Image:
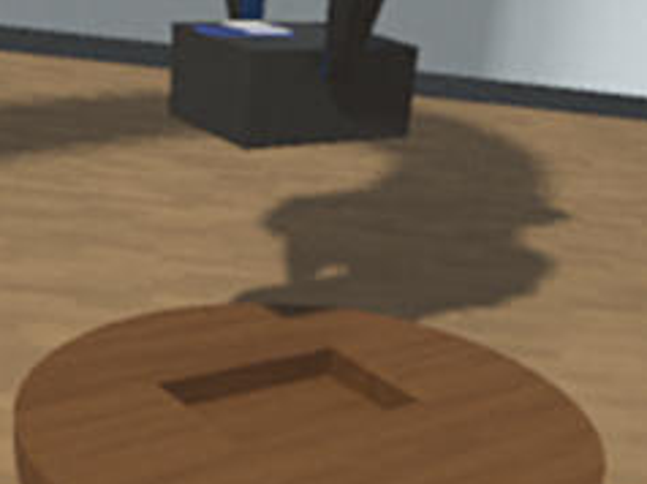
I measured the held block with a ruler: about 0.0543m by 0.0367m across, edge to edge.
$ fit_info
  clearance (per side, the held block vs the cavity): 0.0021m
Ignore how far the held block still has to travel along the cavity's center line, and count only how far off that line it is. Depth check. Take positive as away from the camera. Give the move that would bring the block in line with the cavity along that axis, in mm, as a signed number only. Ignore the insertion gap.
-43

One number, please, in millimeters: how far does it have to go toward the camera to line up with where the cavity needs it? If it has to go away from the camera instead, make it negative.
+43 mm

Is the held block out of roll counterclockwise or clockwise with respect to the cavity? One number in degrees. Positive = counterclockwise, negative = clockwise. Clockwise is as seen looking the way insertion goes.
0

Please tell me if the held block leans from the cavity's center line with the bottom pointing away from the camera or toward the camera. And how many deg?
0 deg

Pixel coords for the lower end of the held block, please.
(289, 127)

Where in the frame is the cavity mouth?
(292, 387)

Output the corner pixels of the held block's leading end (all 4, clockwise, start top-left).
(168, 116), (326, 107), (407, 138), (245, 151)

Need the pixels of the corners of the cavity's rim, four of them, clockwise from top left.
(156, 377), (331, 341), (424, 396), (244, 443)

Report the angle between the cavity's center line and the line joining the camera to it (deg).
65 deg

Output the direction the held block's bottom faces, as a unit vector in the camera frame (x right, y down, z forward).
[-0.11, 0.87, 0.48]

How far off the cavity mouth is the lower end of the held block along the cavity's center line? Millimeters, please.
58 mm

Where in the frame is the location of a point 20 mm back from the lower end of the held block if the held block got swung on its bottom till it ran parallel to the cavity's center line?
(296, 51)

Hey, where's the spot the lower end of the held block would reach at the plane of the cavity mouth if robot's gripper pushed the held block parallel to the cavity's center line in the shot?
(273, 323)
